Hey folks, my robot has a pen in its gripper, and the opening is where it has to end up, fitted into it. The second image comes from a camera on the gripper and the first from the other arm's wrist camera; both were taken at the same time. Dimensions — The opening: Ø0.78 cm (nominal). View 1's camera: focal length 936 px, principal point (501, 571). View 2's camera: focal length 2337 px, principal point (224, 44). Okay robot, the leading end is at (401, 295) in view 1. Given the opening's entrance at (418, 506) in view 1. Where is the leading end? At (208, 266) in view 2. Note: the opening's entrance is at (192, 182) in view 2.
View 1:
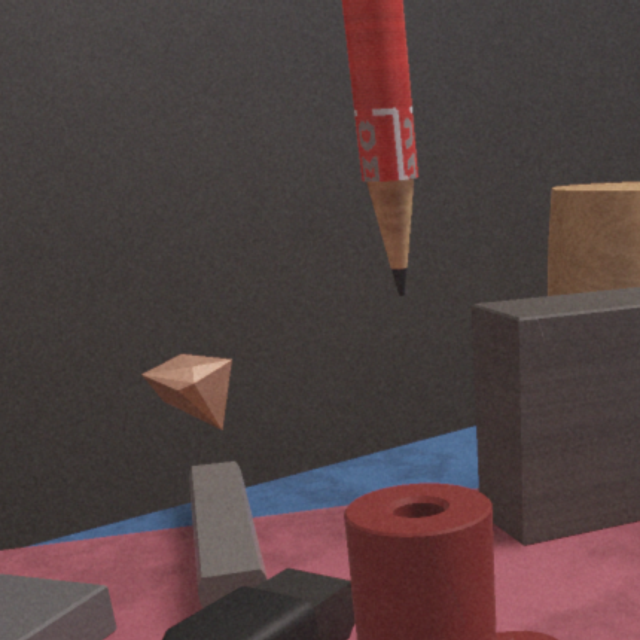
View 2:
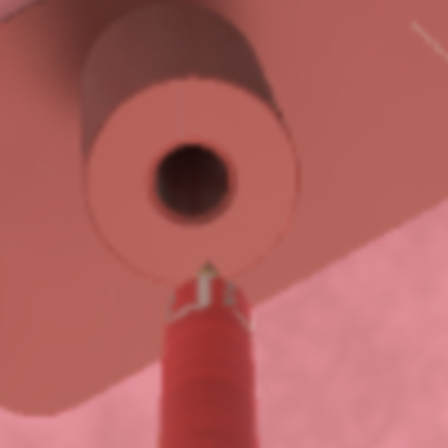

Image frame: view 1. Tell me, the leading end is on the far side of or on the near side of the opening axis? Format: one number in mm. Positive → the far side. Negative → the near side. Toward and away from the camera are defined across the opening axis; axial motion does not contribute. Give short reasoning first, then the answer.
View 1: leading end at (401, 295), opening at (418, 506)
View 2: leading end at (208, 266), opening at (192, 182)
Let g be the gap along the axis, d the offset away from view 1's camera, and s the offset to the right in view 1
s ≈ -0.2 mm
In view 1 it looks 28.9 mm out along the axis: 0.94 g + 0.35 d = 28.9
In view 2 it looks -0.2 mm across the axis (right is positive): 0.96 d + 0.27 s = -0.2
Solving: g = 30.8 mm, d = -0.2 mm
Final answer: -0.2
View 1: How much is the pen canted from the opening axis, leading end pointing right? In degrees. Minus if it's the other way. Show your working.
Leading end at (401, 295)
30 mm back along its center line: (376, 45)
If it were straight, that would be at (384, 45)
The difference has a component of 7.4 px left
At about 8.16 px/mm, that's 7.4 / 8.16 = 0.9 mm
Its back end leans asin(0.9 / 30) = 2° that way, so its leading end points right
Final answer: 2
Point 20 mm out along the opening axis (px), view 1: (408, 374)
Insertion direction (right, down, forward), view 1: [0.03, 0.91, 0.41]
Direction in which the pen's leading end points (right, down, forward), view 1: [0.05, 0.88, 0.46]
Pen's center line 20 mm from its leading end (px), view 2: (208, 336)
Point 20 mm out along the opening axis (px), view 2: (203, 235)
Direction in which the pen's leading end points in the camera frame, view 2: [-0.01, -0.19, 0.98]
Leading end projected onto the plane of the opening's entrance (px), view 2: (189, 180)
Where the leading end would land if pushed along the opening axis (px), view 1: (416, 506)
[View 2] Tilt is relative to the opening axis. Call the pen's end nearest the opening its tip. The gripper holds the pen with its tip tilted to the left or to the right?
The tip is tilted to the right.
